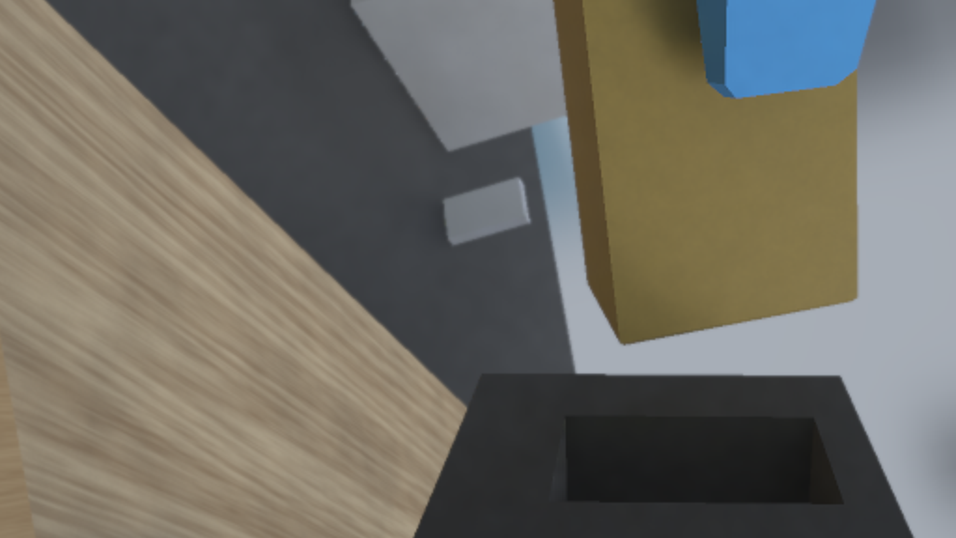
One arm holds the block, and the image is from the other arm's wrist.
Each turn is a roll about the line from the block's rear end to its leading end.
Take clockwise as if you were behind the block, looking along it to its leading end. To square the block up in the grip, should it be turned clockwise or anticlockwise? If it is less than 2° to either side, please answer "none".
Anticlockwise
